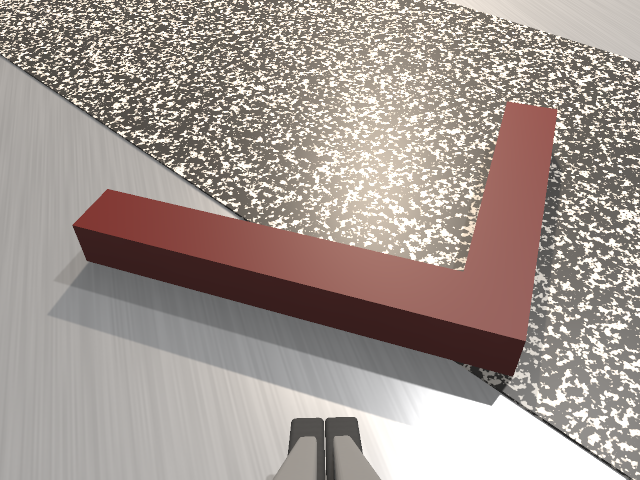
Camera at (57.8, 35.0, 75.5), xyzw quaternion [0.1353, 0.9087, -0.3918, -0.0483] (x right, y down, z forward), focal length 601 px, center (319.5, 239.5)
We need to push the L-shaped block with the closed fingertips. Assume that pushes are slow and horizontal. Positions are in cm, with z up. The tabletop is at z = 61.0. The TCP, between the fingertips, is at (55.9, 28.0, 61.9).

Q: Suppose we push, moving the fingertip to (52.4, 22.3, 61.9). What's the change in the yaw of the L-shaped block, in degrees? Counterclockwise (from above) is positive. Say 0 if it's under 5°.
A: 0

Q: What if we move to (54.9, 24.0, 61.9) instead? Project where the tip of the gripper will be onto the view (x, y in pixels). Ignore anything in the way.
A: (319, 311)

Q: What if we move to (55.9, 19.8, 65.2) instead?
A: (245, 144)

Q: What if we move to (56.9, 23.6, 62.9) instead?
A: (245, 293)
